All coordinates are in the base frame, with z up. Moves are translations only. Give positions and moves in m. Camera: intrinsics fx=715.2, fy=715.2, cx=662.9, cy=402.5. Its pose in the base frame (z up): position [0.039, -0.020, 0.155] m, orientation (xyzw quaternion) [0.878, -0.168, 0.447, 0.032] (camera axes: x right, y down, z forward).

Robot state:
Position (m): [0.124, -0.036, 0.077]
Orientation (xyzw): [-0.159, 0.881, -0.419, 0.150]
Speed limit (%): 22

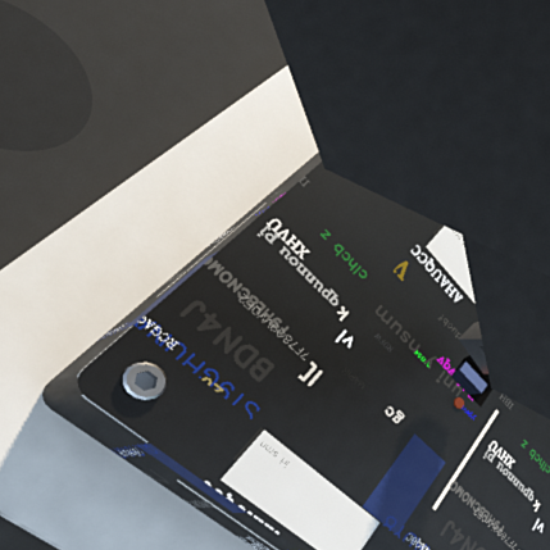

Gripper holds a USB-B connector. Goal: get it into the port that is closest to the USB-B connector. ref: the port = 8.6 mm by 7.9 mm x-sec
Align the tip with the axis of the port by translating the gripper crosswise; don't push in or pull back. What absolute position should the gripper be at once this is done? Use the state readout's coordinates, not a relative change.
[0.127, -0.042, 0.077]

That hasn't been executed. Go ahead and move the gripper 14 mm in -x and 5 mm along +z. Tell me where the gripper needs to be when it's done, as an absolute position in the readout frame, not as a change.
[0.110, -0.036, 0.082]
